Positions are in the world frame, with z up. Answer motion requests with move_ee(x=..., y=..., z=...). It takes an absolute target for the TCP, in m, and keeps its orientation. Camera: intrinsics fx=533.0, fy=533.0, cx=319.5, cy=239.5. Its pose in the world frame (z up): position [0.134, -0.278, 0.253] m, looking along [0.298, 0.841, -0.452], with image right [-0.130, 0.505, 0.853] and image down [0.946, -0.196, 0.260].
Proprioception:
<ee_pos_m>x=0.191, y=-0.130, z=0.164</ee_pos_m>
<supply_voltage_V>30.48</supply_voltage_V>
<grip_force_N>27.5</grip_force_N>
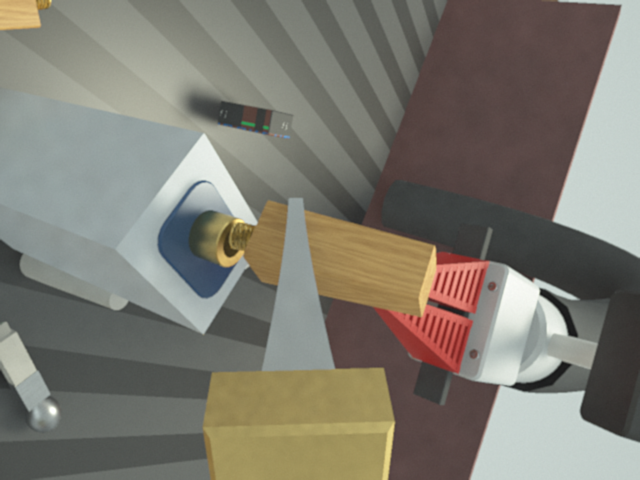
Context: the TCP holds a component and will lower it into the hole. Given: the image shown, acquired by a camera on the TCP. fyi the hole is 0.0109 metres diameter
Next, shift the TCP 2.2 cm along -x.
move_ee(x=0.169, y=-0.130, z=0.164)
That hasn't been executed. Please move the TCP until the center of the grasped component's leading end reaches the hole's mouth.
move_ee(x=0.195, y=-0.129, z=0.162)
